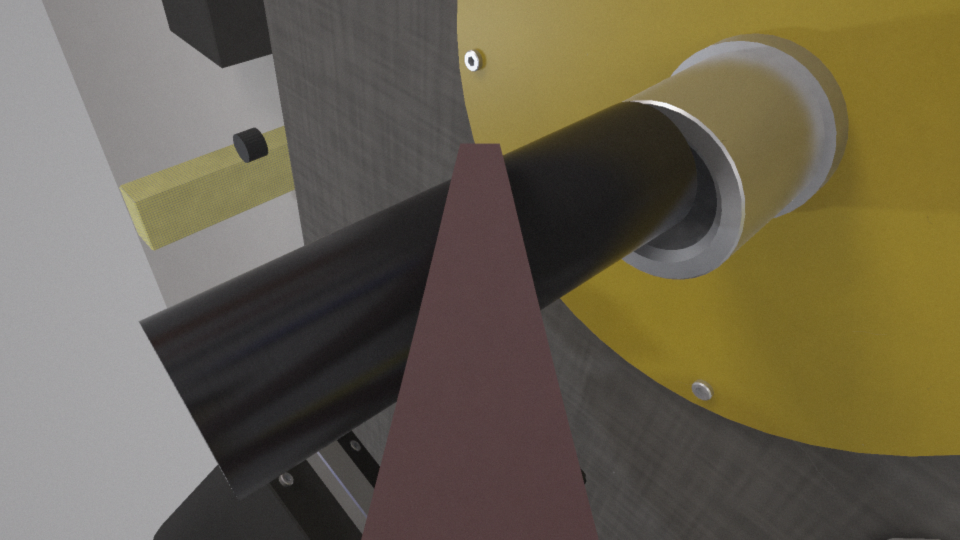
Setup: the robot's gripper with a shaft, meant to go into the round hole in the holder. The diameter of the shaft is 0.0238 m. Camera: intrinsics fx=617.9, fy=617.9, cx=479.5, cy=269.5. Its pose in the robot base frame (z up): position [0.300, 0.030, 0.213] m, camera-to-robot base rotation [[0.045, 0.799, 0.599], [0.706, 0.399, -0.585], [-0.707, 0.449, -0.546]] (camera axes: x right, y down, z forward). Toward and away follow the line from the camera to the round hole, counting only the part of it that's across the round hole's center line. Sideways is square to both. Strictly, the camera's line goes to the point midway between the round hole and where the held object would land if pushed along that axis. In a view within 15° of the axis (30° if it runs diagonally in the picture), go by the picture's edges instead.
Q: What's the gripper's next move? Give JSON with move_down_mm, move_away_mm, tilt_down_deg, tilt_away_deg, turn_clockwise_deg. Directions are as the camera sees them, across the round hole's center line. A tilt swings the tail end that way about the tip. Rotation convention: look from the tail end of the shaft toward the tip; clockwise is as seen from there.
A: {"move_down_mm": 5.3, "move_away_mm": 4.0, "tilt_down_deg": 3, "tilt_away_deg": -5, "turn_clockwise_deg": 0}

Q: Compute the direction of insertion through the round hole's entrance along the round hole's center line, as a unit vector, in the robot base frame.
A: [0.00, 0.00, -1.00]

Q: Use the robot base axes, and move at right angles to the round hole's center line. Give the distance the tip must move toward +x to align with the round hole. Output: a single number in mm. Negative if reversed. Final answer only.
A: 6.5

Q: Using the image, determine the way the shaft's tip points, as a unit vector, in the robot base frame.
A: [-0.03, 0.10, -0.99]

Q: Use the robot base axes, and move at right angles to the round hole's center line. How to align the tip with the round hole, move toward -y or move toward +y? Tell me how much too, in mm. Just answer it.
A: 1.2 mm +y

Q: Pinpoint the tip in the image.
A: (638, 167)

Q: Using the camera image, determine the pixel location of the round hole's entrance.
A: (650, 195)

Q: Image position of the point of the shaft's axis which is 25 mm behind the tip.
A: (535, 224)

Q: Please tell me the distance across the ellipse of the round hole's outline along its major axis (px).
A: 130

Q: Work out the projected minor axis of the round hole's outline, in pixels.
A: 103

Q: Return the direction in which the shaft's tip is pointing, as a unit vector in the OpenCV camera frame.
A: [0.77, -0.43, 0.47]

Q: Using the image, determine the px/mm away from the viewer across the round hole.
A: 4.3

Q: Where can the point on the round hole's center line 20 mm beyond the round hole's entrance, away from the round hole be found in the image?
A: (583, 241)

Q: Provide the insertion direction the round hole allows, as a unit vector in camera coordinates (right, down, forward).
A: [0.71, -0.45, 0.55]

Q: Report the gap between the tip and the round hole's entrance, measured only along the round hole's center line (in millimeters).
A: 3.2

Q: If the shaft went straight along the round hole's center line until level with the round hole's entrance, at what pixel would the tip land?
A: (648, 161)
